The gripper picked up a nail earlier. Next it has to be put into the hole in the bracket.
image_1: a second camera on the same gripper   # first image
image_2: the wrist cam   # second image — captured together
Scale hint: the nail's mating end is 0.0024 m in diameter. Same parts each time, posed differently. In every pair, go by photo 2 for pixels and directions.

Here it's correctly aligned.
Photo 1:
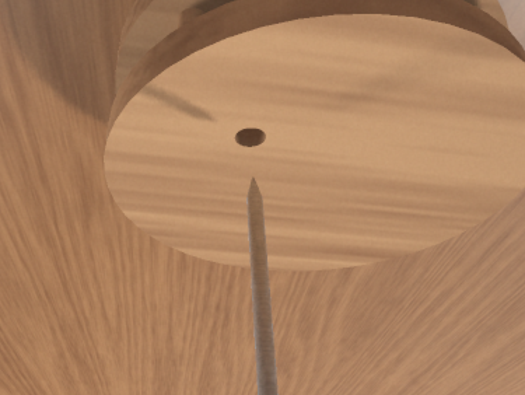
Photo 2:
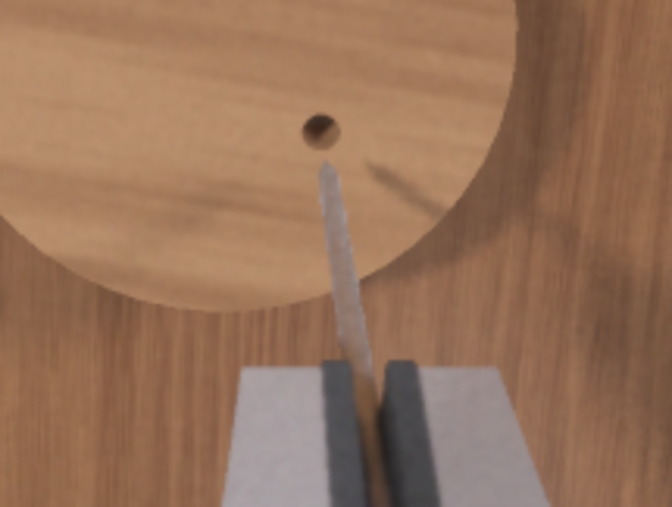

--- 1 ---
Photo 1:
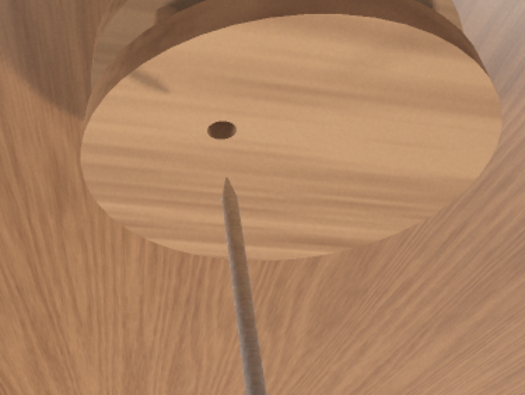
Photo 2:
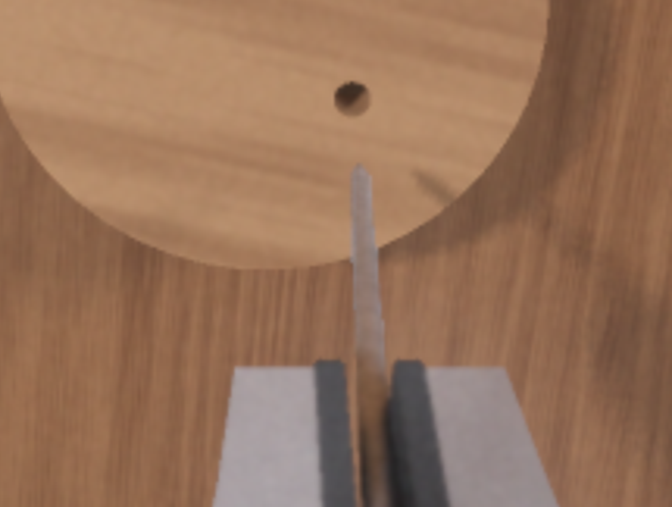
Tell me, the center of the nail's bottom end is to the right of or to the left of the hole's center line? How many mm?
Left, 1 mm

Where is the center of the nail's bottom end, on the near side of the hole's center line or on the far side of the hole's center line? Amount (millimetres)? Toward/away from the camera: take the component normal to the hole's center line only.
Far side, 3 mm

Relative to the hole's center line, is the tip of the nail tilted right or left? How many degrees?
Right, 3°

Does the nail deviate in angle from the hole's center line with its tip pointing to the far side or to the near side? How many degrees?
Far side, 1°

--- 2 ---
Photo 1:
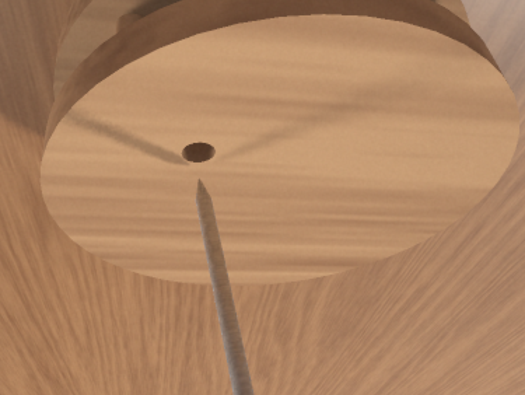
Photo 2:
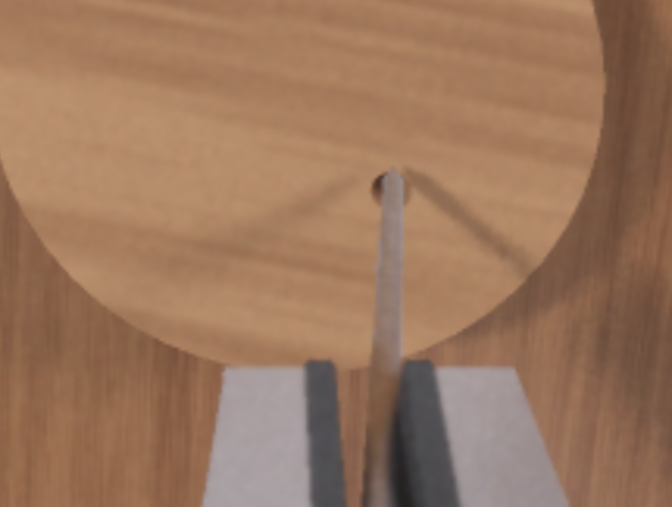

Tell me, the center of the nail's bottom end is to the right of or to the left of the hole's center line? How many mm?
Right, 1 mm

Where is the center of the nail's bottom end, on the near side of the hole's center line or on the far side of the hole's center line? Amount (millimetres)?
Near side, 4 mm

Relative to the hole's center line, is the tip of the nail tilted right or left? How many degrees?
Right, 6°

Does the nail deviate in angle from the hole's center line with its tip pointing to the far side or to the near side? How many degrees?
Far side, 2°
